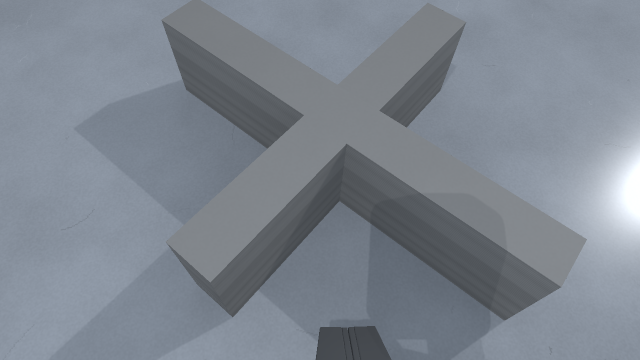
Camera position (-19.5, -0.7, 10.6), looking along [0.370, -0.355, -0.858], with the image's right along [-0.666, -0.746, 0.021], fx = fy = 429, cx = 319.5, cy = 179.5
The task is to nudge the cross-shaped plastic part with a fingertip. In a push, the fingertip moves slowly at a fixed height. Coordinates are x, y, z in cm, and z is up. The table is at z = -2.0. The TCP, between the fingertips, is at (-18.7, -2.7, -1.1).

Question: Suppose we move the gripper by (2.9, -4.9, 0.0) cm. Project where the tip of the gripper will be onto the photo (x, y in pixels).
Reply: (395, 171)

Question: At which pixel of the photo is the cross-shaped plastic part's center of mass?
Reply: (338, 146)

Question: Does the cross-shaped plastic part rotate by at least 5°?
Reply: Yes.
